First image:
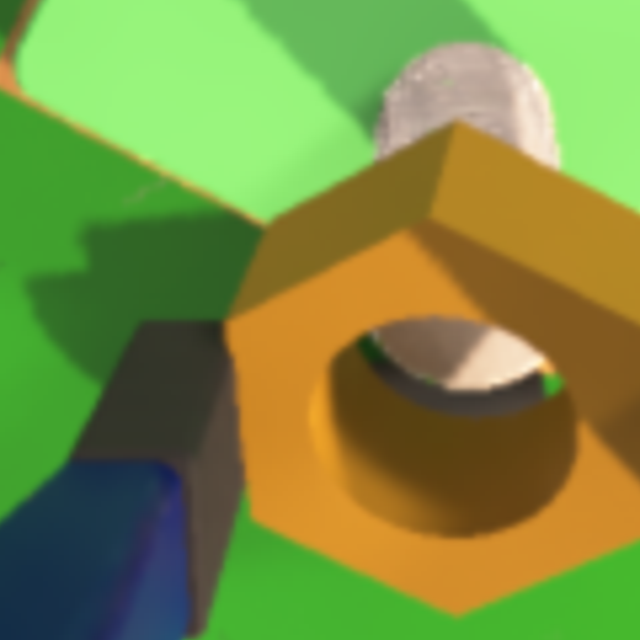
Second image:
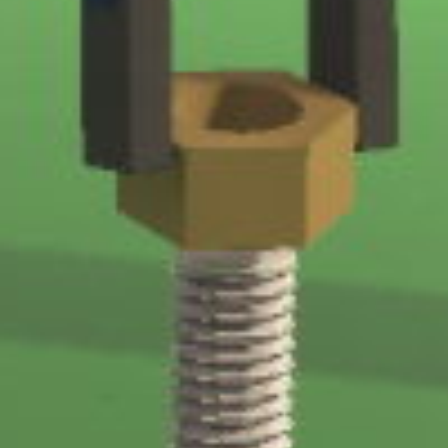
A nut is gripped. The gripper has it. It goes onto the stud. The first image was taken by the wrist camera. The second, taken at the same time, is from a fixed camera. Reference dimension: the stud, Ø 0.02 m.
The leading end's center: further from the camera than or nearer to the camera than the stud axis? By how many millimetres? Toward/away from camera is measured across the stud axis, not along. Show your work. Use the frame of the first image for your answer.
The first image: leading end at (468, 315), stud at (468, 290)
The second image: leading end at (235, 209), stud at (234, 251)
Let g be the gap along the axis, d the offset away from the first image's camera, and s the offset to the right in the first image
s ≈ 0.0 mm
In the first image it looks 2.2 mm out along the axis: 0.36 g + 0.93 d = 2.2
In the second image it looks 6.5 mm out along the axis: 0.98 g - 0.17 d + 0.12 s = 6.5
Solving: g = 6.6 mm, d = -0.2 mm
Answer: 0.2 mm nearer

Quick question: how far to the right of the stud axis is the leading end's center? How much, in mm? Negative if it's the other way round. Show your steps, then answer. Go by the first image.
Leading end at (468, 315), stud at (468, 290)
Gap along the axis ≈ 6.6 mm
Pushed straight on, it lands at (468, 287)
Its miss has a component of 0.3 px to the right
Scale that way ≈ 11.46 px/mm
Offset = 0.3 / 11.46 = 0.0 mm
Answer: 0.0

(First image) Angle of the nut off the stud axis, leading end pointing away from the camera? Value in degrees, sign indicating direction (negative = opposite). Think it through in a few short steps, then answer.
If it were straight, the nut would be seen about 22° from end-on
It's seen about 32° from end-on
Its back end leans 32 - 22 = 10° further from the camera, so its leading end points nearer to the camera
Answer: -10
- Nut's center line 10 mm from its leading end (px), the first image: (454, 381)
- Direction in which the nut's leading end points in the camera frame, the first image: [0.12, -0.48, 0.87]
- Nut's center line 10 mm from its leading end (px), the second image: (236, 150)
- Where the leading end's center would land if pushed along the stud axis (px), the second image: (234, 250)
